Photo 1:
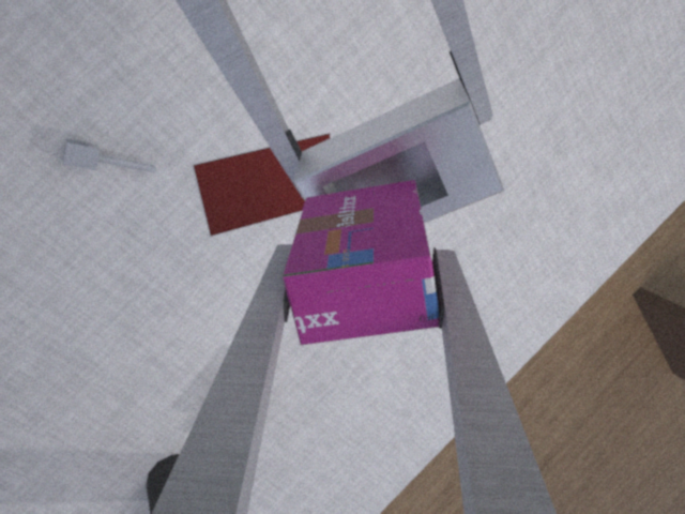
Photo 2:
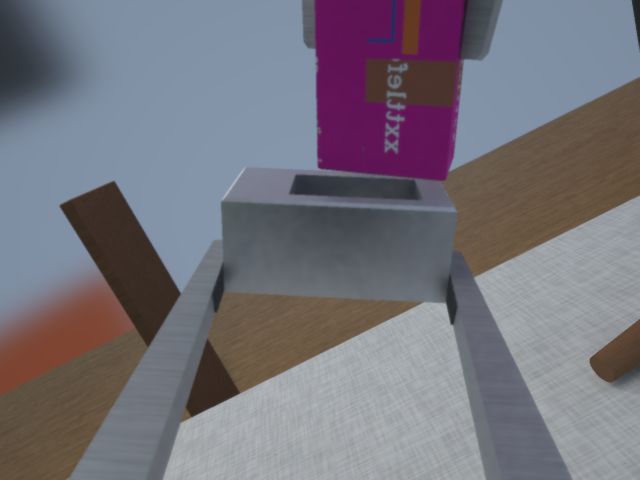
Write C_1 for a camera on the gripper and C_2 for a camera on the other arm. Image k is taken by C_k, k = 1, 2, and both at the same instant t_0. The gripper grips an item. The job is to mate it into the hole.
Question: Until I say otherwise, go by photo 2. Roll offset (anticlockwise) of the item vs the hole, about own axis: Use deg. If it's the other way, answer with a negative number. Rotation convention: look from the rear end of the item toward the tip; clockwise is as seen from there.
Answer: -16

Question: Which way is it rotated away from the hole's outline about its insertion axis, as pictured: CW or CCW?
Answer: CW

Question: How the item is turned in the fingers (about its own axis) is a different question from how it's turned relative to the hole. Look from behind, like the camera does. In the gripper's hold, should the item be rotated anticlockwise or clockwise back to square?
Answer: It should be rotated clockwise by 12 degrees.

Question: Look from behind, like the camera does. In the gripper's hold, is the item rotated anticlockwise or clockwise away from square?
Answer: It's rotated anticlockwise by 12 degrees.

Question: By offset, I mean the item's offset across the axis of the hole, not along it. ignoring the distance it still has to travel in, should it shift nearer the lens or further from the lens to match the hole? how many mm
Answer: nearer the lens, 3 mm

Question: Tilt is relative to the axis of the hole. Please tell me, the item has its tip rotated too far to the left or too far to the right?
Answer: Too far to the right.

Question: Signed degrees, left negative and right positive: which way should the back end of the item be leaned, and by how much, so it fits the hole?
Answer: +2°

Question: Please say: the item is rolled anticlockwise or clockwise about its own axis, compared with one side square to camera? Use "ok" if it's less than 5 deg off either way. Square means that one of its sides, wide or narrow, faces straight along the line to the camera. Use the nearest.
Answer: clockwise

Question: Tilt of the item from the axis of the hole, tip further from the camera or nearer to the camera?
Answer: further

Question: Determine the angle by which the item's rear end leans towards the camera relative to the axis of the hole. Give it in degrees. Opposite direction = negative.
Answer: 5

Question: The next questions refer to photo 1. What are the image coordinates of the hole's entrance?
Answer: (385, 191)

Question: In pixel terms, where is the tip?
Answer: (365, 216)

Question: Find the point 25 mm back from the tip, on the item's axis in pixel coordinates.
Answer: (364, 247)

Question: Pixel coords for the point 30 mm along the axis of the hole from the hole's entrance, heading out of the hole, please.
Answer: (387, 232)

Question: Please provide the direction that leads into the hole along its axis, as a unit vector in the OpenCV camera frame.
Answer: [0.05, -0.52, 0.85]

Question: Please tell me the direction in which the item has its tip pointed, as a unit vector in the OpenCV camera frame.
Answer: [0.05, -0.44, 0.90]

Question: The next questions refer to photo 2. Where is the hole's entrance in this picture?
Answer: (355, 186)

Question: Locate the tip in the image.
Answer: (387, 164)

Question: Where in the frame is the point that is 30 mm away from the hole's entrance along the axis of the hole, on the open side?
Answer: (361, 83)

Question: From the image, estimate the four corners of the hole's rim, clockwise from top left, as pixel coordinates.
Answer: (295, 174), (414, 179), (423, 200), (288, 194)

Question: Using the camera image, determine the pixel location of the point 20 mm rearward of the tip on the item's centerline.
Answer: (390, 96)

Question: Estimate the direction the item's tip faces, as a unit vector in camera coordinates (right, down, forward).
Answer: [0.01, 0.89, 0.45]

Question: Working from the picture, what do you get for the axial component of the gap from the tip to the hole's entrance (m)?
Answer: 0.007

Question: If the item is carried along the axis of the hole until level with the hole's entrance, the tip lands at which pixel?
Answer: (385, 185)

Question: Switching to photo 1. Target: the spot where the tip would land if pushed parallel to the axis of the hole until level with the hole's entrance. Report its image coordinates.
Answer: (365, 207)

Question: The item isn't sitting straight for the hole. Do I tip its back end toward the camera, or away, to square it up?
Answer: Away

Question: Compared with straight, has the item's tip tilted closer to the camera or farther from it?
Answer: Farther from the camera.
